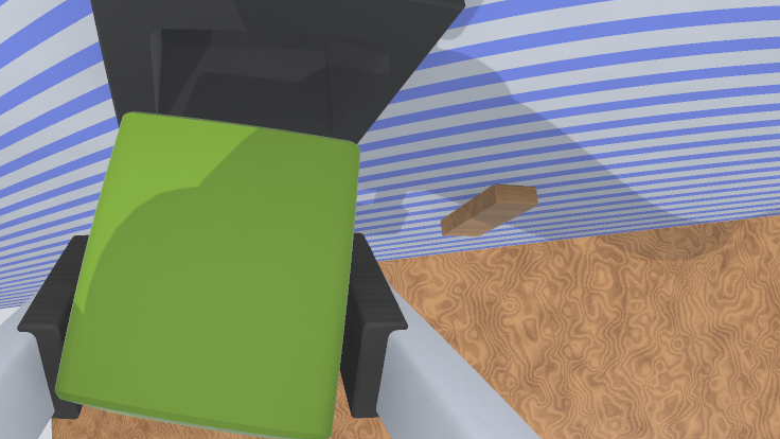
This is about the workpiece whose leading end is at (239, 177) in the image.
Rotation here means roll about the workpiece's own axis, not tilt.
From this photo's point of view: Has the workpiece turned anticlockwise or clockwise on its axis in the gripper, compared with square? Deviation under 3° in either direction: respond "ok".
ok
